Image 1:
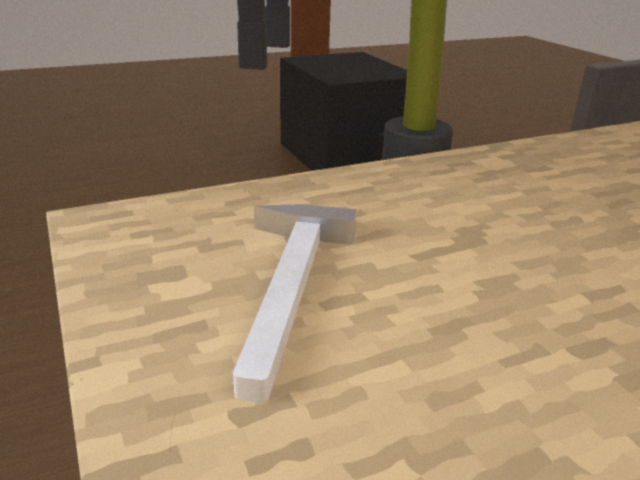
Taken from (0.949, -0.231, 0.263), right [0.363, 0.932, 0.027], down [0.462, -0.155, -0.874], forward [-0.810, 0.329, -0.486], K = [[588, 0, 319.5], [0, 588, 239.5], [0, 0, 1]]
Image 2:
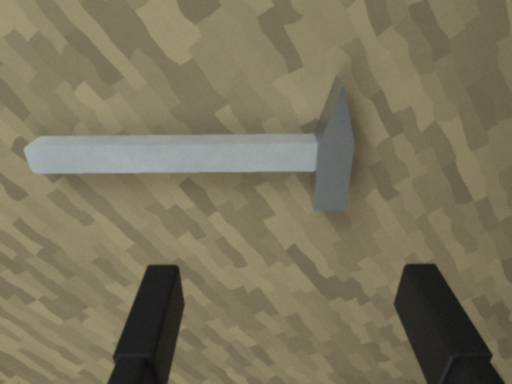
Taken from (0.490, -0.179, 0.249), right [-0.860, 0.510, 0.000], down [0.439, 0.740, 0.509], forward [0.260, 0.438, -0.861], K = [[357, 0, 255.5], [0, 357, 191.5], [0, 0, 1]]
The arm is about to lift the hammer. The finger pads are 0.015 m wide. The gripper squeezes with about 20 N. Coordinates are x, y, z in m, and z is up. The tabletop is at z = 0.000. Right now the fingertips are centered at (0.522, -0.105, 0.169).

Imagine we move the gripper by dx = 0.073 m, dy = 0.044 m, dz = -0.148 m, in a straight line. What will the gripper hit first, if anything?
Nothing
